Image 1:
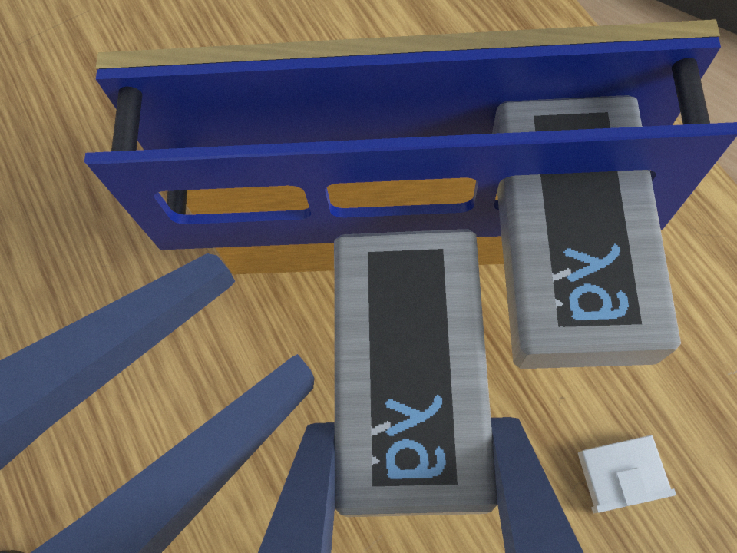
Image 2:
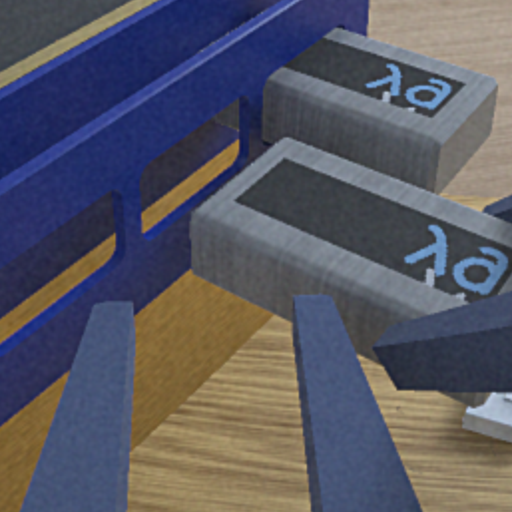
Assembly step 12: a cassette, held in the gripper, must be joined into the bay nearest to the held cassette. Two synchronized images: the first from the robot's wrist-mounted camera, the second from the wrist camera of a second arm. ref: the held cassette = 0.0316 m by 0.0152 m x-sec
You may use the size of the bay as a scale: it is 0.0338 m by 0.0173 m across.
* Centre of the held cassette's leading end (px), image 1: (405, 243)
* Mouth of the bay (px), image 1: (401, 198)
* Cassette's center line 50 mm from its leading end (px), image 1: (414, 467)
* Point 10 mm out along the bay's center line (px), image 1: (403, 239)
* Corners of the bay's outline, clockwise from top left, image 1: (323, 184), (479, 177), (473, 212), (331, 218)
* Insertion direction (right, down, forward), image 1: [-0.02, -0.94, 0.35]
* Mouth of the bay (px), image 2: (198, 165)
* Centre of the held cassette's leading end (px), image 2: (237, 202)
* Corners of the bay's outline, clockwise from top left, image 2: (138, 170), (249, 90), (249, 162), (143, 246)
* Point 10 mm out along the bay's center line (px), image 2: (241, 184)
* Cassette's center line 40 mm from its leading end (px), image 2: (425, 283)
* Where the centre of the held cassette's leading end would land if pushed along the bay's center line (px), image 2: (200, 185)
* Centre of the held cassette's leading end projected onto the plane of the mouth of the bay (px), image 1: (403, 208)
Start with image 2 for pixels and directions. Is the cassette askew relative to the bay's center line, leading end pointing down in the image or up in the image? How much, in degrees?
0.0°
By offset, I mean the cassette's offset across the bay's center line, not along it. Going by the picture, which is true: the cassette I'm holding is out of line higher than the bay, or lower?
lower
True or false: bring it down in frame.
False
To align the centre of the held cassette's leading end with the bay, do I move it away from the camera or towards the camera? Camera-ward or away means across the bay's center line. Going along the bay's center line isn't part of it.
Towards
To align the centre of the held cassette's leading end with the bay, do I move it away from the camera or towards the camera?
Towards
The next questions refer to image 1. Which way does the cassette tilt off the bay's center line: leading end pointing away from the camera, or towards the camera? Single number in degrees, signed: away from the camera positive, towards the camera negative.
0.0
